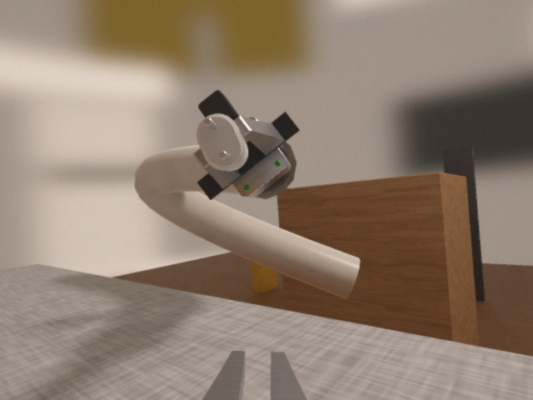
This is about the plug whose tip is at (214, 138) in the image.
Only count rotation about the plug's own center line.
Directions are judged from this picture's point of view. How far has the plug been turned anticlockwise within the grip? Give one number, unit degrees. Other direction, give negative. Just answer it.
-14
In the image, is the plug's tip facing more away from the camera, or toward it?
Toward
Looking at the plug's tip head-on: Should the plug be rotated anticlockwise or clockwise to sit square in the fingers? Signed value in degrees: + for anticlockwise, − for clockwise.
14
